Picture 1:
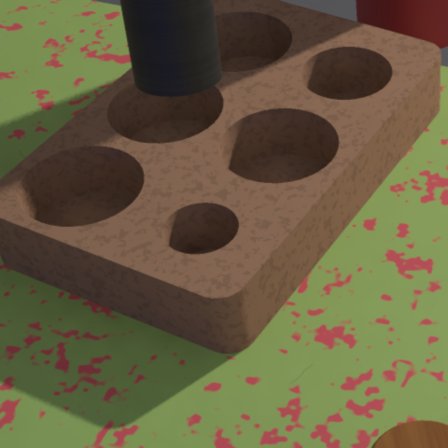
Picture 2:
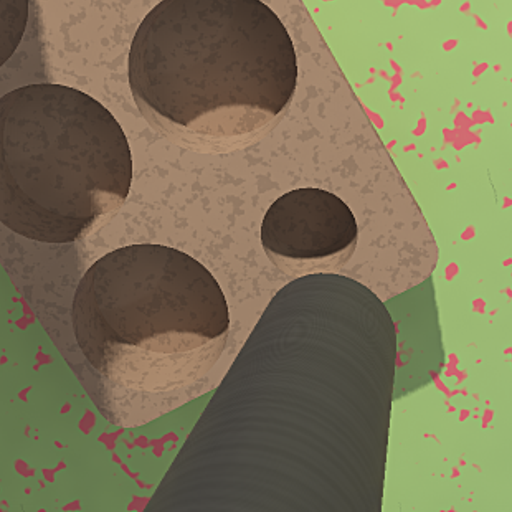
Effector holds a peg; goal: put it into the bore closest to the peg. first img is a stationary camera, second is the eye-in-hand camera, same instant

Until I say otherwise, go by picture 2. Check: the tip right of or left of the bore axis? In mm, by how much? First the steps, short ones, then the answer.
Tip at (327, 339), bore at (309, 234)
Gap along the axis ≈ 76.3 mm
Pushed straight in, it lands at (322, 229)
Its miss has a component of 13.1 px right
Scale that way ≈ 3.02 px/mm
Offset = 13.1 / 3.02 = 4.3 mm
So: right, 4.3 mm

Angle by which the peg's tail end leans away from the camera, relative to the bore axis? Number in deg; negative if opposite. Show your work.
Tip at (327, 339)
50 mm back along its center line: (289, 454)
If it were straight, that would be at (334, 483)
The difference has a component of 25.9 px closer to the camera
At about 5.38 px/mm, that's 25.9 / 5.38 = 4.8 mm
Its tail end leans asin(4.8 / 50) = 6° that way, so its tip points farther from the camera
So: -6

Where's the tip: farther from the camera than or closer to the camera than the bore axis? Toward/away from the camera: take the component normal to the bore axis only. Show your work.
Picture 2: tip at (327, 339), bore at (309, 234)
Picture 1: tip at (178, 77), bore at (200, 227)
Let g be the gap along the axis, d the offset away from picture 2's camera, and s the offset to the right in picture 2
s ≈ 4.3 mm
In picture 2 it looks 24.1 mm out along the axis: 0.34 g + 0.94 d - 0.02 s = 24.1
In picture 1 it looks 55.0 mm out along the axis: 0.75 g - 0.22 d - 0.62 s = 55.0
Solving: g = 76.3 mm, d = -1.9 mm
So: closer

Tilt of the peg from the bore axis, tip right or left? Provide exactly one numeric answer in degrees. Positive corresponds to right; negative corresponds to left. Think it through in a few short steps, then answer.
Tip at (327, 339)
50 mm back along its center line: (289, 454)
If it were straight, that would be at (334, 483)
The difference has a component of 44.5 px left
At about 6.01 px/mm, that's 44.5 / 6.01 = 7.4 mm
Its tail end leans asin(7.4 / 50) = 9° that way, so its tip points right
So: +9
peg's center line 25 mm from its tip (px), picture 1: (168, 11)
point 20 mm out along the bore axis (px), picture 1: (193, 191)
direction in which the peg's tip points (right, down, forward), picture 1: [0.01, 0.79, 0.61]
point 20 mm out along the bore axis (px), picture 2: (309, 256)
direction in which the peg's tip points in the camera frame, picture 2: [0.20, -0.09, 0.98]
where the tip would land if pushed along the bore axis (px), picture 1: (208, 232)

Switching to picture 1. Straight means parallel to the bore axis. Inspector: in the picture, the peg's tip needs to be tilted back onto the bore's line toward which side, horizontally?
Right

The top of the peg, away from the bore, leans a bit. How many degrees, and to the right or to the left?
2° to the right
